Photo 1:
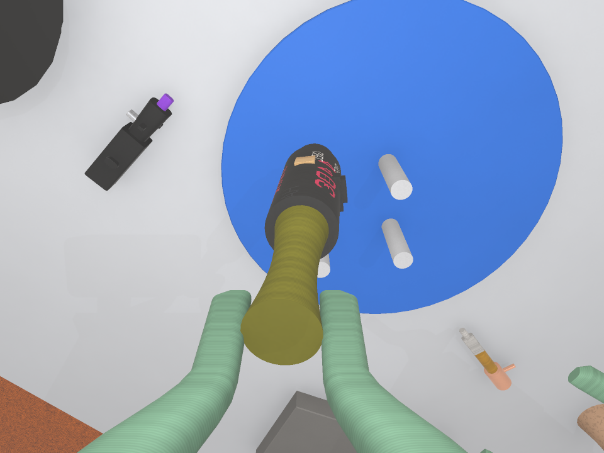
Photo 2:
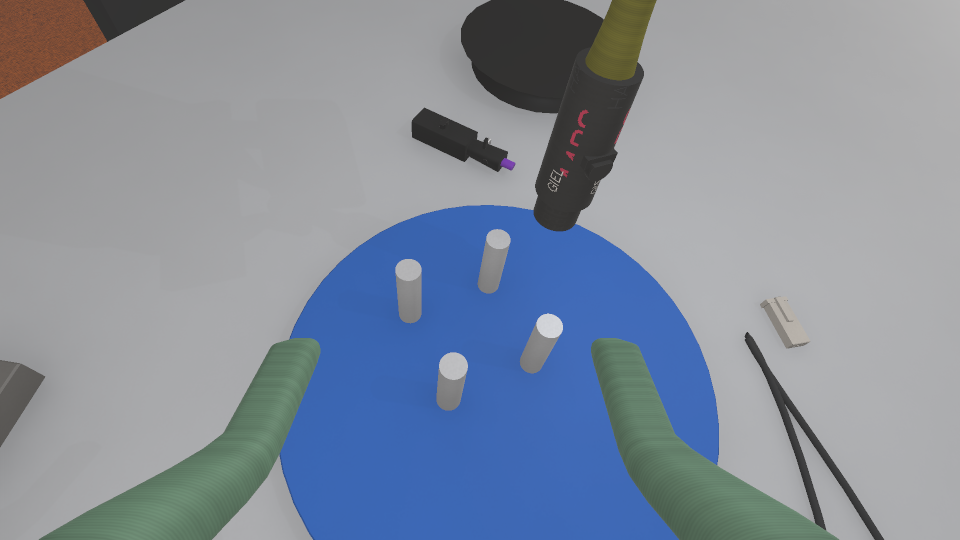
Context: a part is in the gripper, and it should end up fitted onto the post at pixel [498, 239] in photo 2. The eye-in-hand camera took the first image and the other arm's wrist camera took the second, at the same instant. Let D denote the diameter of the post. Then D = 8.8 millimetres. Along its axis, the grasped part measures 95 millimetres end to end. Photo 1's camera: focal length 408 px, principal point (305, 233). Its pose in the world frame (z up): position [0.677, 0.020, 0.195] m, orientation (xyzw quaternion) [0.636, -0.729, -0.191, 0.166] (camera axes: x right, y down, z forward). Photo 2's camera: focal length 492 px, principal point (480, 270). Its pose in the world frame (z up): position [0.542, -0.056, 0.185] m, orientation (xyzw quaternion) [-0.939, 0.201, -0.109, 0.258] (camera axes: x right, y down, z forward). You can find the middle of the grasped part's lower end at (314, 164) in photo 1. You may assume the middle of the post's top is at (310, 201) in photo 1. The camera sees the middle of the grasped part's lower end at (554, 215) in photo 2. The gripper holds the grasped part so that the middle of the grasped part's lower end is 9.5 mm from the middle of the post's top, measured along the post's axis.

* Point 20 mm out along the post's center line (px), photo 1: (311, 224)
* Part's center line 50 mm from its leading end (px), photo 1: (303, 218)
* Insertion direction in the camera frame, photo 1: [0.00, -0.49, 0.87]
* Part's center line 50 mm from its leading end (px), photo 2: (601, 89)
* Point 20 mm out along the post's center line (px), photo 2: (506, 203)
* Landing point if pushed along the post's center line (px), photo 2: (548, 231)
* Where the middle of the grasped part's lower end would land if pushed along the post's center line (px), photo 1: (313, 156)

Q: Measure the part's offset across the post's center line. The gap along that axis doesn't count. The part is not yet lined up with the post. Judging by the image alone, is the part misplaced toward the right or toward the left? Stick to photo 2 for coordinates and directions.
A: Toward the right

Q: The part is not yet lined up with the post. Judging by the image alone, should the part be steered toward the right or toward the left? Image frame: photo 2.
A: Toward the left

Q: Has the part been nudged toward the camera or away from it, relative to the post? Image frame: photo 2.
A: Away from it

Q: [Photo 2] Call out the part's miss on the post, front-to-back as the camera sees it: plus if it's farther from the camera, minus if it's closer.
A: +9.9 mm

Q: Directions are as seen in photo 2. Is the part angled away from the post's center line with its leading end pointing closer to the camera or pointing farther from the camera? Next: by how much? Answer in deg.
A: Closer, 5°

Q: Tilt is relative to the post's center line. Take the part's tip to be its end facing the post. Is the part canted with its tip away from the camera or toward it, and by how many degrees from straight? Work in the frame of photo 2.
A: Tip toward the camera, 5°

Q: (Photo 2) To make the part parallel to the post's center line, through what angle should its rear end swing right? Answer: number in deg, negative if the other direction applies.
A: 0

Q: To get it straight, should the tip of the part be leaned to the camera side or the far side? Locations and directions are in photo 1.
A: Lean it 4° to the camera side.

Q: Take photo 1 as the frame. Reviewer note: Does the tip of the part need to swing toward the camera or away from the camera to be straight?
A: The tip needs to swing 4° toward the camera.
